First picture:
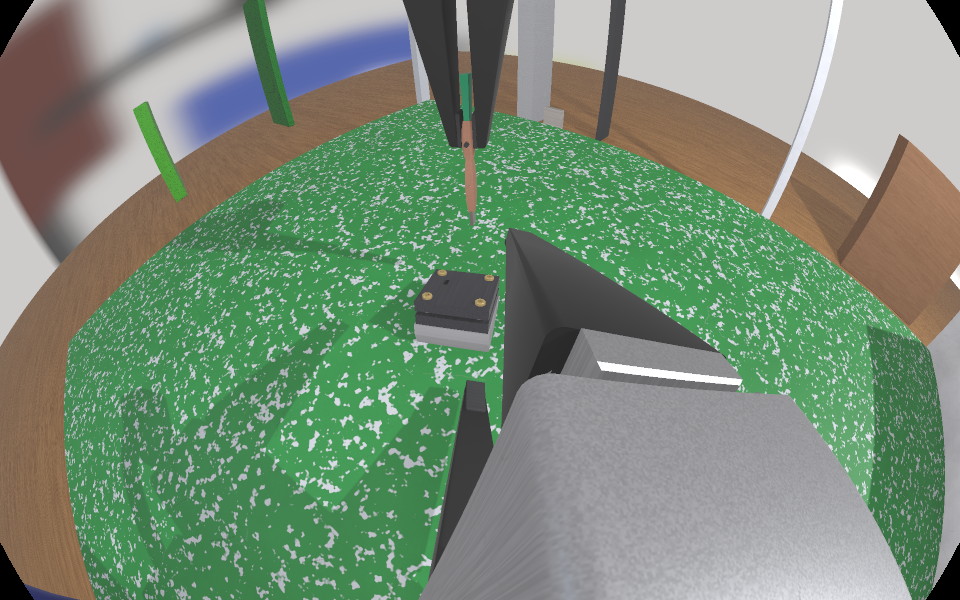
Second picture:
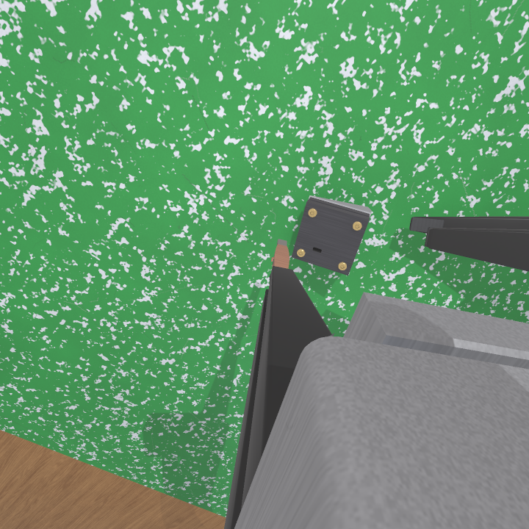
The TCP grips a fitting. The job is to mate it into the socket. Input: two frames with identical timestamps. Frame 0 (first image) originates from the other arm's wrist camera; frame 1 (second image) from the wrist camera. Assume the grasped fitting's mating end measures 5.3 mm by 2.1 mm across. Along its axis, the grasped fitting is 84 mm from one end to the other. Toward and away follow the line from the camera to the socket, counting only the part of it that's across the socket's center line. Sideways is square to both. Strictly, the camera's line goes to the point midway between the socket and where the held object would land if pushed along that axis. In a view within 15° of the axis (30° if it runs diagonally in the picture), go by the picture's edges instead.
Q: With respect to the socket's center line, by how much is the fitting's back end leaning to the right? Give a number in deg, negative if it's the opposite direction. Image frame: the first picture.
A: -4

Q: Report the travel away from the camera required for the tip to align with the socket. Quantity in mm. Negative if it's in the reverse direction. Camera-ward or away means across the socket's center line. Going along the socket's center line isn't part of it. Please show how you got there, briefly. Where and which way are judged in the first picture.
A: The first picture: tip at (472, 223), socket at (446, 282)
The second picture: tip at (282, 241), socket at (317, 250)
Let g be the gap along the axis, d the offset away from the first picture's camera, and s the offset to the right in the first picture
s ≈ 15.1 mm
In the first picture it looks 33.4 mm out along the axis: 0.88 g + 0.47 d - 0.02 s = 33.4
In the second picture it looks -19.9 mm across the axis (right is positive): -0.95 d - 0.33 s = -19.9
Solving: g = 29.9 mm, d = 15.7 mm
Final answer: -15.7

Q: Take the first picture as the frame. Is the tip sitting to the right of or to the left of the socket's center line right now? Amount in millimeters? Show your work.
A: Tip at (472, 223), socket at (446, 282)
Gap along the axis ≈ 29.8 mm
Pushed straight in, it lands at (471, 269)
Its miss has a component of 25.6 px to the right
Scale that way ≈ 1.7 px/mm
Offset = 25.6 / 1.7 = 15.1 mm
Final answer: 15.1 mm right

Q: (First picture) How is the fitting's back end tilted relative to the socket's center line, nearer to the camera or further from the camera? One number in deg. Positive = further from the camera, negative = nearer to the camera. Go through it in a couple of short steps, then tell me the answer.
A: If it were straight, the fitting would be seen about 72° from end-on
It's seen about 59° from end-on
Its back end leans 72 - 59 = 13° nearer to the camera, so its tip points further from the camera
Final answer: -13

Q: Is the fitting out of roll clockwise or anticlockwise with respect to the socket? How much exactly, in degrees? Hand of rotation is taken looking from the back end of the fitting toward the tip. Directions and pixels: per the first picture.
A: Can't tell exactly from this view: probably between 24 deg clockwise and 5 deg anticlockwise. I'd look again from closer, or from another side.
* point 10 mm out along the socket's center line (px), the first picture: (445, 266)
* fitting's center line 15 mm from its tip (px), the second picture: (281, 253)
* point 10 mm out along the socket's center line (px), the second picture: (314, 255)
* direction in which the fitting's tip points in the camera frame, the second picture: [0.08, -0.47, 0.88]
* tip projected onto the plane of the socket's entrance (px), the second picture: (293, 226)

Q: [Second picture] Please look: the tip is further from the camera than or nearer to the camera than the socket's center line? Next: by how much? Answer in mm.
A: 6.4 mm nearer

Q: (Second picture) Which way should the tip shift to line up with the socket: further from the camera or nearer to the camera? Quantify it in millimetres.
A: 6.4 mm further
